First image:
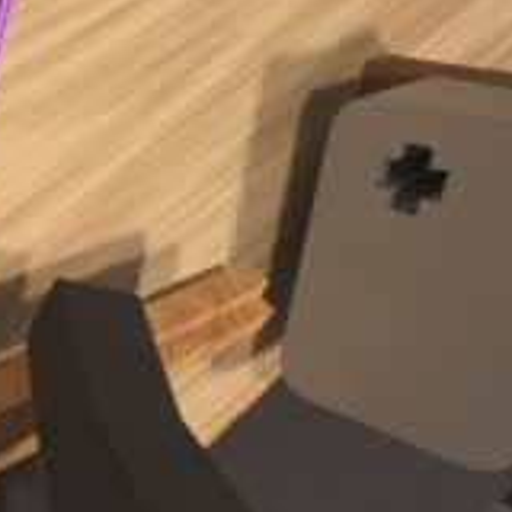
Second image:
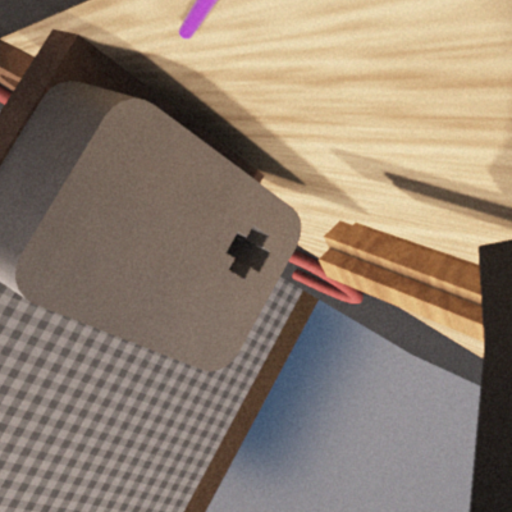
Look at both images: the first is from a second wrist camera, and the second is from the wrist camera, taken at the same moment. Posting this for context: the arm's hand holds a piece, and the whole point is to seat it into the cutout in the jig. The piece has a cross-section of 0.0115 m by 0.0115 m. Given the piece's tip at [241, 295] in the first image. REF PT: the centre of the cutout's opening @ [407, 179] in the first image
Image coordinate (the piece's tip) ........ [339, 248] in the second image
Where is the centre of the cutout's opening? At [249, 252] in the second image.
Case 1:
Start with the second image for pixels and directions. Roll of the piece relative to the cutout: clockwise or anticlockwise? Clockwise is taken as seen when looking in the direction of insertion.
clockwise
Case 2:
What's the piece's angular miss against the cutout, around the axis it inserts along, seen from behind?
23 degrees clockwise
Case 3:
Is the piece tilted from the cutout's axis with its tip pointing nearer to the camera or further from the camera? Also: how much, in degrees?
0°
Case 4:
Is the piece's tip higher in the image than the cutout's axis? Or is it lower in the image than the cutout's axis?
higher
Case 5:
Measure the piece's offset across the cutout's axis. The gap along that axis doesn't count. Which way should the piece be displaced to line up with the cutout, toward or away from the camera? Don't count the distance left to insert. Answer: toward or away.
away
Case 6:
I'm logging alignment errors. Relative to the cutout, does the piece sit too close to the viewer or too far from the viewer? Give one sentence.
It sits too close to the viewer.
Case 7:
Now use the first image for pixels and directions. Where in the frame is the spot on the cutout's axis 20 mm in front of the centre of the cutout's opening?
[353, 203]
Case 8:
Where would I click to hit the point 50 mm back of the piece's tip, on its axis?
[31, 397]
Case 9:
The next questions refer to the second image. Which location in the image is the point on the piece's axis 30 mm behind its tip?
[455, 292]
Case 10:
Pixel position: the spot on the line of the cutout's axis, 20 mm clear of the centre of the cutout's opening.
[303, 276]
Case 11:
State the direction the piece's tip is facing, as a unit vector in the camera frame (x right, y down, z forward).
[-0.76, -0.29, 0.58]
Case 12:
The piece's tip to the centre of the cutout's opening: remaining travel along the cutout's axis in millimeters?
38.3 mm
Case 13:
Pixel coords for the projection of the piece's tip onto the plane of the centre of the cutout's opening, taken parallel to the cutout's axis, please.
[224, 204]
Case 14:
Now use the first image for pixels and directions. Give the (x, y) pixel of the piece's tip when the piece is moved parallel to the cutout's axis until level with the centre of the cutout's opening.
[353, 241]
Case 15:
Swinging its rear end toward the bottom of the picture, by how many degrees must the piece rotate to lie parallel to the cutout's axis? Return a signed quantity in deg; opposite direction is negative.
0
